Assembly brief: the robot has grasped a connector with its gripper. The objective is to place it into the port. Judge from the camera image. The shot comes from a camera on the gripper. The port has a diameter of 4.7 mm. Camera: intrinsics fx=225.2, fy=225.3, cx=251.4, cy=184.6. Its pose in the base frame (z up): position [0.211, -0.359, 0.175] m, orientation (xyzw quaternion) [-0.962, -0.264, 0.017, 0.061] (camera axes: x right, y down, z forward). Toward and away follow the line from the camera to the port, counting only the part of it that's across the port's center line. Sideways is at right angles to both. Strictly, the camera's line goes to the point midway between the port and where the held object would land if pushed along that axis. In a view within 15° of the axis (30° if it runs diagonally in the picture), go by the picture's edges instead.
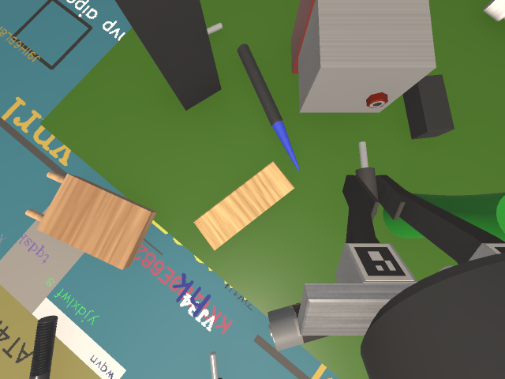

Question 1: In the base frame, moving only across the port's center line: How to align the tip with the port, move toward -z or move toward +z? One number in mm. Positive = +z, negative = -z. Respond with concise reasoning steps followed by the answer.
Move to the right ≈ 9.3 mm, along [0.76, 0.45, 0.48]
Move away from the viewer ≈ -8.1 mm, along [0.41, 0.24, -0.88]
z: 9.3 × 0.48 + -8.1 × -0.88 = 11.6 mm
Answer: 11.6
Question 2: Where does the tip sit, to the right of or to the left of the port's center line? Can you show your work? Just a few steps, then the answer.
Tip at x=362, y=141, port at x=377, y=104
Gap along the axis ≈ 18.7 mm
Pushed straight in, it lands at x=360, y=113
Its miss has a component of 17.6 px to the left
Scale that way ≈ 1.89 px/mm
Offset = 17.6 / 1.89 = 9.3 mm
Answer: left
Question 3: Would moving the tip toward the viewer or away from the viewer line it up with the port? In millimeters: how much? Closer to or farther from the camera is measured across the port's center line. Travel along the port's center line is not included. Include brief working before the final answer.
Tip at x=362, y=141, port at x=377, y=104
Gap along the axis ≈ 18.7 mm
Pushed straight in, it lands at x=360, y=113
Its miss has a component of 5.4 px away from the viewer
Scale that way ≈ 0.67 px/mm
Offset = 5.4 / 0.67 = 8.1 mm
Answer: 8.1 mm toward
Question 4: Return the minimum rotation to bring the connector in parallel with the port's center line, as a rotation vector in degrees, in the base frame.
[4, 2, 0]
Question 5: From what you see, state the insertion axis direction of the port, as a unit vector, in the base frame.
[-0.51, 0.86, 0.00]
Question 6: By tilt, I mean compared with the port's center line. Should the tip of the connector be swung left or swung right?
It should be swung right.
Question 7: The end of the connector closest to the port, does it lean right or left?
It leans left.
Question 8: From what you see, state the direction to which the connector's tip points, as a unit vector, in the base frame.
[-0.50, 0.86, -0.08]
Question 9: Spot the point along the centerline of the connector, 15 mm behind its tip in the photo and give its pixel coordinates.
x=364, y=165
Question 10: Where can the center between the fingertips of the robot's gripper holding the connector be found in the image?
x=364, y=183
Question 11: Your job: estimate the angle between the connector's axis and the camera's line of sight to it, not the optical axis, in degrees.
69
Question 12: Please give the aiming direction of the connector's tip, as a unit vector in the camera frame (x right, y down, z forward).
[0.01, -0.98, 0.21]
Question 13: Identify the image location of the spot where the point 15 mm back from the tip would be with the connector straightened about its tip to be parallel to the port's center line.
x=363, y=165
